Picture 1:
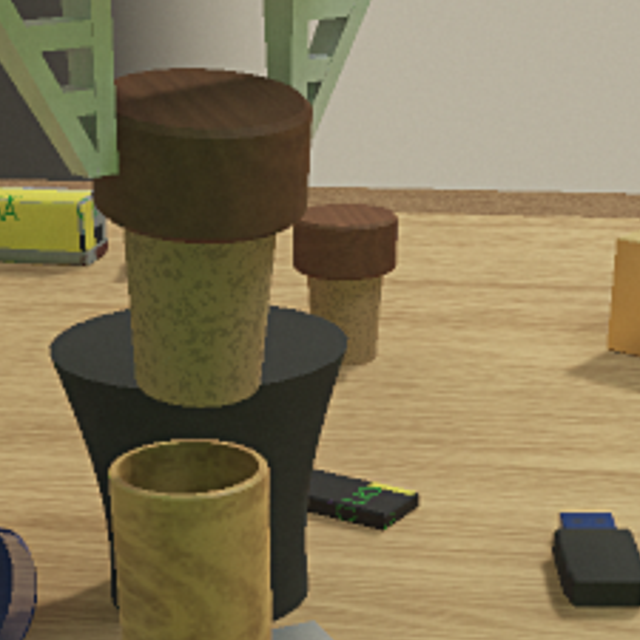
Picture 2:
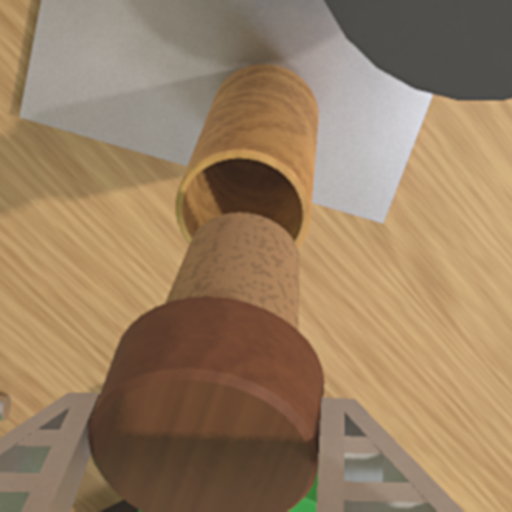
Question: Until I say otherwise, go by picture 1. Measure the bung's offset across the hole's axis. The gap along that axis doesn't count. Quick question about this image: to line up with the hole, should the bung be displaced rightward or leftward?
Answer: It should be displaced leftward.
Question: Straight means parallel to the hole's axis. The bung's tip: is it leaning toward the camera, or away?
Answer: away
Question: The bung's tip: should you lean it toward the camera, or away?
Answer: toward
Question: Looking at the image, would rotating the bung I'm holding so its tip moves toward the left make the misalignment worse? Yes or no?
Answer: Yes
